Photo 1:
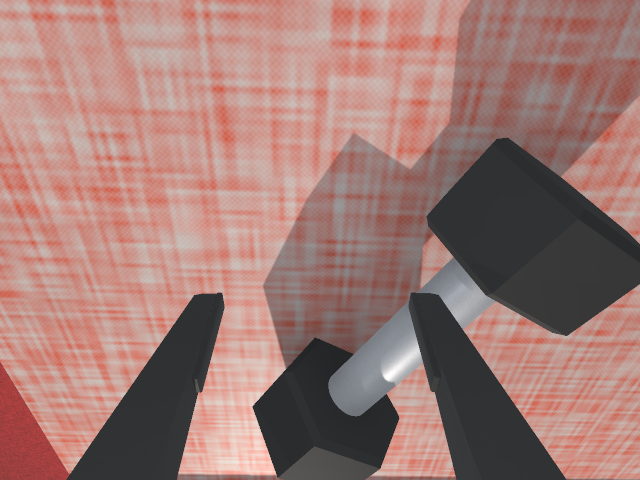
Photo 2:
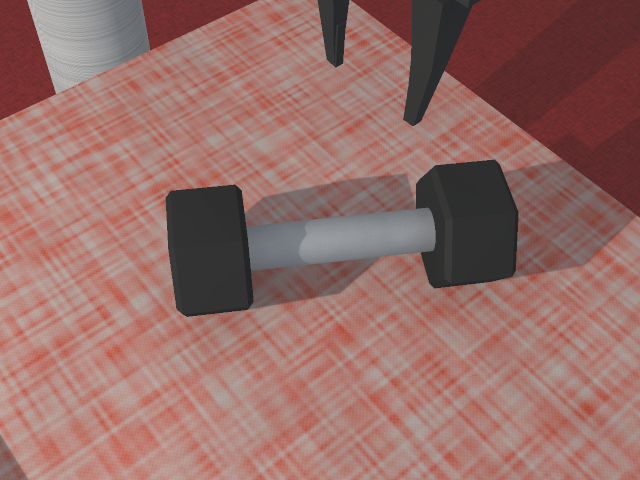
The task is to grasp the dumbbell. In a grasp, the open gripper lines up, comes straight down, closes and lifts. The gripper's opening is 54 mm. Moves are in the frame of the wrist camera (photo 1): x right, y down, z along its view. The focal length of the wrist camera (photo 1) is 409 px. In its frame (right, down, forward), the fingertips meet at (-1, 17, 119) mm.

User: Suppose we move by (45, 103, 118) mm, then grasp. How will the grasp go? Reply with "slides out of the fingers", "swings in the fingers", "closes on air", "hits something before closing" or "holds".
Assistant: hits something before closing

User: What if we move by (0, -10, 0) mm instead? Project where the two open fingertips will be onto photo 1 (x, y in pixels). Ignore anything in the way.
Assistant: (223, 266) and (409, 266)

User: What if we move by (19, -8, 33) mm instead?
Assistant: (295, 266) and (440, 266)
